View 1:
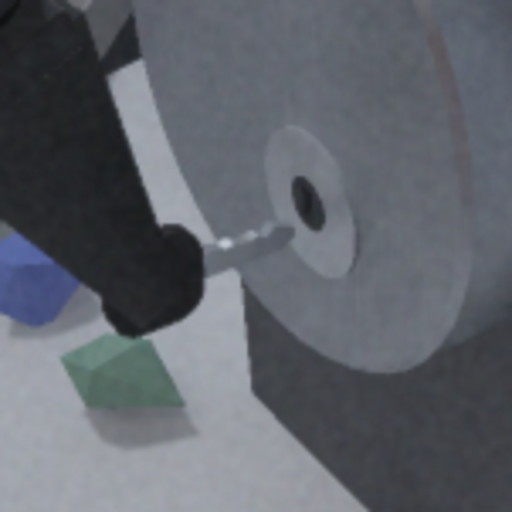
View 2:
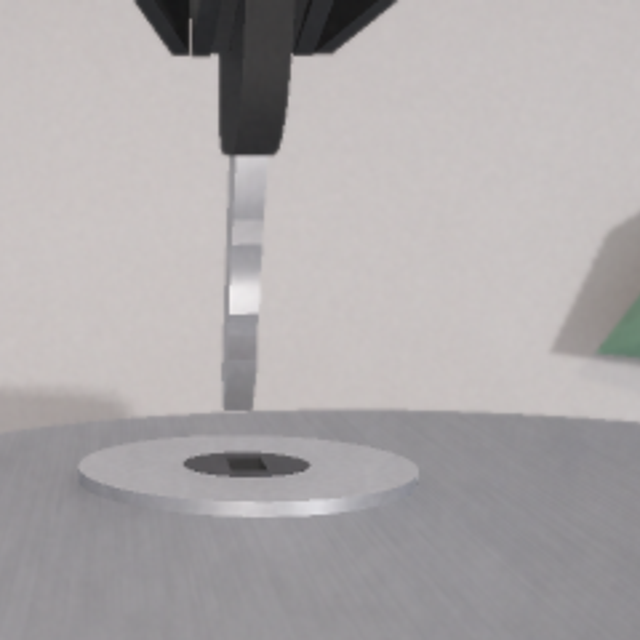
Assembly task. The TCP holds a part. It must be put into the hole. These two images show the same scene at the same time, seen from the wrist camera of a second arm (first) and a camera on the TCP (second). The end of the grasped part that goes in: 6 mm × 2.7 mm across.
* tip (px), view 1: [291, 228]
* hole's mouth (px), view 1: [308, 203]
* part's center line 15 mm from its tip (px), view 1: [227, 252]
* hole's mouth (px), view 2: [246, 464]
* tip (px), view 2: [237, 408]
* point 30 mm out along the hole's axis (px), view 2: [264, 95]
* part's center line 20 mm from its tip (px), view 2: [247, 171]
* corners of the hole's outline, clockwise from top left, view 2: [225, 457], [260, 457], [268, 471], [231, 471]
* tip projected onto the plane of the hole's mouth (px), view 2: [235, 457]
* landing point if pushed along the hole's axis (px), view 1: [310, 220]
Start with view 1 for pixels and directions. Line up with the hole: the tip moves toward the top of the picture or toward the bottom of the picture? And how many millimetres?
3.3 mm up
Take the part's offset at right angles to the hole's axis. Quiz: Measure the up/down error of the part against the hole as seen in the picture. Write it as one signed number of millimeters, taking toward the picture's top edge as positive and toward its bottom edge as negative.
-3.3 mm
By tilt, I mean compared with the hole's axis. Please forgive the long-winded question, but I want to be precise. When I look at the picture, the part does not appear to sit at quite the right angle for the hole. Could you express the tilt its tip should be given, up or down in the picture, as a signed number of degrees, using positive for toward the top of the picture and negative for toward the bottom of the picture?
+2.1°
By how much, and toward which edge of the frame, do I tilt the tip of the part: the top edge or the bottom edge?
2.1° toward the top edge
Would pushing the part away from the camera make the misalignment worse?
Yes
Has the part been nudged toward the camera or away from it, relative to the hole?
Away from it
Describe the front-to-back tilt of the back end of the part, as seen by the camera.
Leaning toward the camera
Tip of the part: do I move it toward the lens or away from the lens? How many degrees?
Toward the lens, 2.4°
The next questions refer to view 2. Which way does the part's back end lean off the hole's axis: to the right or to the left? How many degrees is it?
0.2 degrees left
